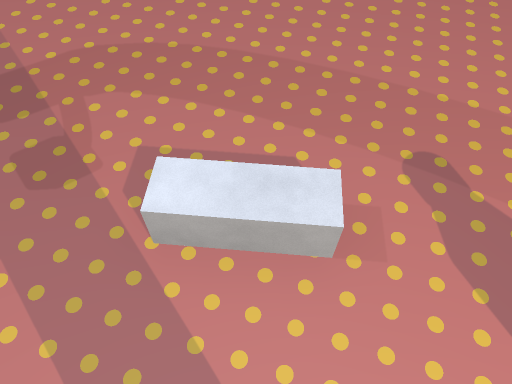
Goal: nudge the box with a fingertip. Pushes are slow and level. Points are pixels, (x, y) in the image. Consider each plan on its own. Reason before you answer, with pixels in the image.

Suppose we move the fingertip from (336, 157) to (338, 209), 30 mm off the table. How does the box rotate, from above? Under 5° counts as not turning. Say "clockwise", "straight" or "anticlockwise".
Center of mass: (245, 207)
Looking along the push, its line passes 56 mm left of the center of mass.
Pushing on the left turns it clockwise.
Answer: clockwise

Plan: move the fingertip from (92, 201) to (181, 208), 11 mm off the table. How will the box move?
Center of mass: (245, 207)
Looking along the push, its line passes 1 mm left of the center of mass.
That leaves almost no lever to turn it.
Answer: It slides along with almost no turn.

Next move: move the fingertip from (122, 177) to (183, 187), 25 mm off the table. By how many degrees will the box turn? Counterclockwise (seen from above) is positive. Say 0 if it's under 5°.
Center of mass: (245, 207)
Looking along the push, its line passes 3 mm left of the center of mass.
That leaves almost no lever to turn it.
Answer: 0

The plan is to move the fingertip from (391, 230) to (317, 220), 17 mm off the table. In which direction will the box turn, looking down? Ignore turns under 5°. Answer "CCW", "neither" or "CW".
Center of mass: (245, 207)
Looking along the push, its line passes 1 mm left of the center of mass.
That leaves almost no lever to turn it.
Answer: neither
